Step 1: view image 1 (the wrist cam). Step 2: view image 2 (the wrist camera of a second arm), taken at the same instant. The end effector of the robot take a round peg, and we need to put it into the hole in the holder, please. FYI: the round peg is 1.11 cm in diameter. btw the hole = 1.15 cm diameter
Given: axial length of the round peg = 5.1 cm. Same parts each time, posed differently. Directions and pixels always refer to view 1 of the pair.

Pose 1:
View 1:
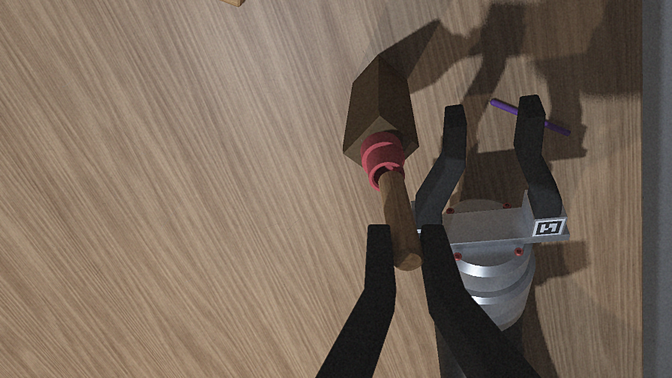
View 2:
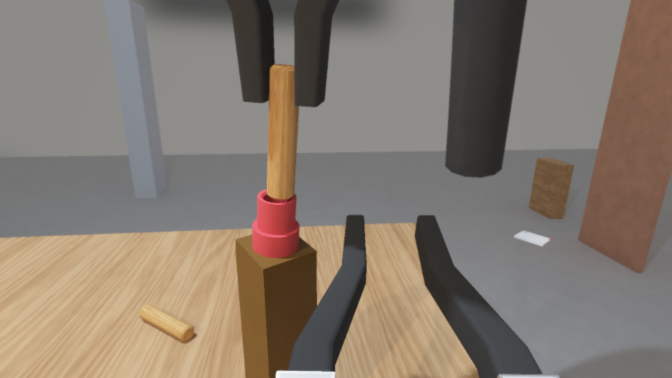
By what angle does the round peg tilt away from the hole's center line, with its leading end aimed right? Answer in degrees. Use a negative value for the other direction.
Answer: 0
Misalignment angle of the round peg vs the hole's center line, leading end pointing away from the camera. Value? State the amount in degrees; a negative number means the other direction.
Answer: 0
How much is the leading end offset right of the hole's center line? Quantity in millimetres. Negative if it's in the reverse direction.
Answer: 1.4
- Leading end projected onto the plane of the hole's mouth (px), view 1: (390, 178)
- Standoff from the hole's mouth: 0.8 mm

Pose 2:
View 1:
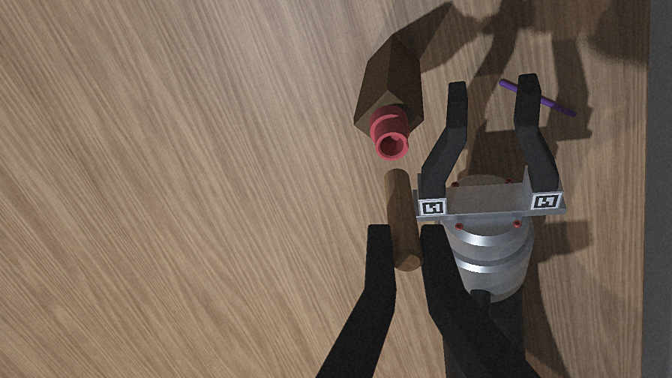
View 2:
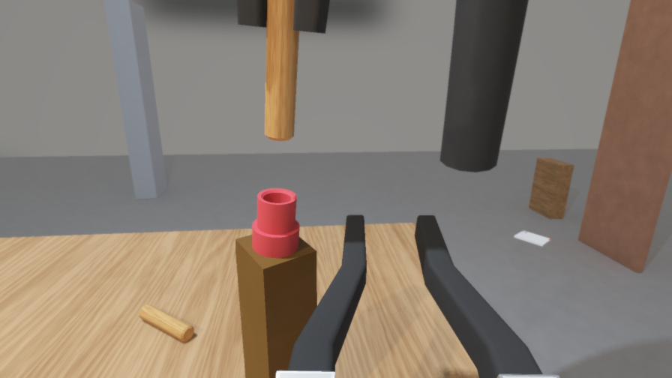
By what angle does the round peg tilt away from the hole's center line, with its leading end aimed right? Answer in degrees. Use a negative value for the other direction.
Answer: 0
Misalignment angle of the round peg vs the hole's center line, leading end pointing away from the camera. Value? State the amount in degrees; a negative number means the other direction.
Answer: 0
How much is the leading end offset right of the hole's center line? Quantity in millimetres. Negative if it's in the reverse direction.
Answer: 0.0
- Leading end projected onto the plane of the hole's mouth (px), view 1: (392, 146)
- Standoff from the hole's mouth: 24.8 mm

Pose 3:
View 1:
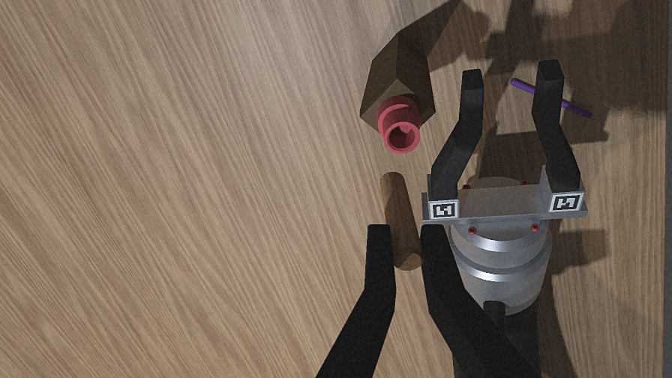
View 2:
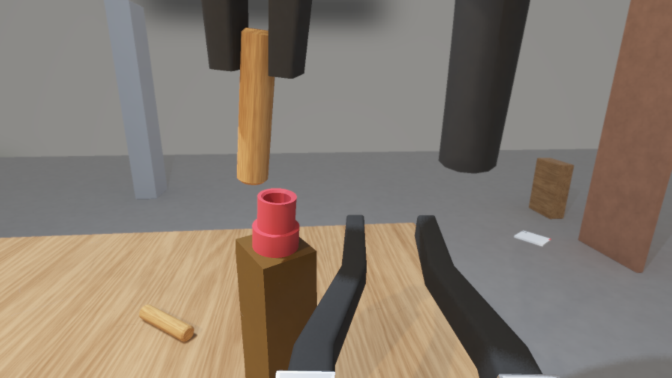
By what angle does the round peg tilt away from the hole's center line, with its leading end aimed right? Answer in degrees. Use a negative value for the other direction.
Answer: -2
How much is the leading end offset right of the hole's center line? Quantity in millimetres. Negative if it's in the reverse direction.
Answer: -7.5
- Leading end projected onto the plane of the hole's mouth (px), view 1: (389, 166)
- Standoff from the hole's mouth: 11.7 mm
